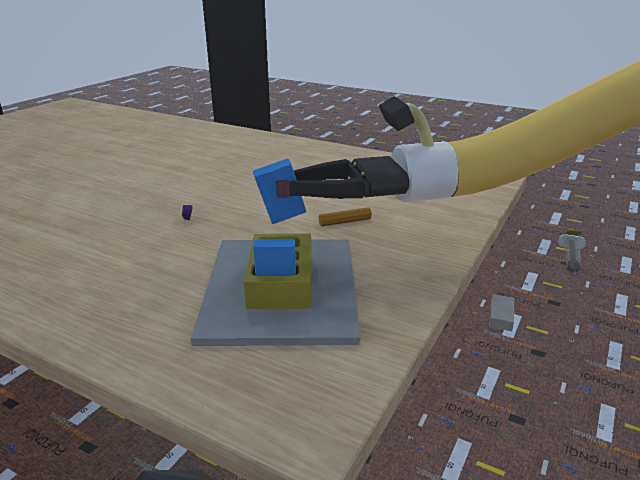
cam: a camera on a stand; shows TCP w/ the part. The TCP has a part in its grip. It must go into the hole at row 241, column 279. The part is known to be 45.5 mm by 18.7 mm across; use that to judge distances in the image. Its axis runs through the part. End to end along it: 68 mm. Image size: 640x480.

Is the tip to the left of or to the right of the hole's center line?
Right
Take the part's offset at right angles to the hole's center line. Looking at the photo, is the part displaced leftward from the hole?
No
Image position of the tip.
(288,214)
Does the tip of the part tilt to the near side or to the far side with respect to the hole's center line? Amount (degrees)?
Far side, 6°
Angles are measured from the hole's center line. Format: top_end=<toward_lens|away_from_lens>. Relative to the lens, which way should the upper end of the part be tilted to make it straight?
top_end=away_from_lens
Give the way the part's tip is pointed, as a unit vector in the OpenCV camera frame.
[0.25, 0.78, 0.57]
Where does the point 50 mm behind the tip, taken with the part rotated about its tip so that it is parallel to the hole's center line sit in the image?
(286,177)
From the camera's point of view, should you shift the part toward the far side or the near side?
The near side
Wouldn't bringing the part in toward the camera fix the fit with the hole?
Yes
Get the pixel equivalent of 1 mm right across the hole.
0.8
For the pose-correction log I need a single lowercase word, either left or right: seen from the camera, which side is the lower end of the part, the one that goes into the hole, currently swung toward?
right
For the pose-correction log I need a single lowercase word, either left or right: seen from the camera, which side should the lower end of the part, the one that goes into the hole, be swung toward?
left
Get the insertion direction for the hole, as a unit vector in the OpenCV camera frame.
[0.00, 0.88, 0.48]
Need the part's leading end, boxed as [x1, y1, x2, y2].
[269, 205, 307, 224]
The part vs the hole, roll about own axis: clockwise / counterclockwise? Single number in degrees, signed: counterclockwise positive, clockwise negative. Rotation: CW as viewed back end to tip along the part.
+13
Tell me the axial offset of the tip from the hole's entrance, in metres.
0.032 m
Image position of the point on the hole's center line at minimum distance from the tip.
(278,218)
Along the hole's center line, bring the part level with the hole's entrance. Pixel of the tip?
(289,237)
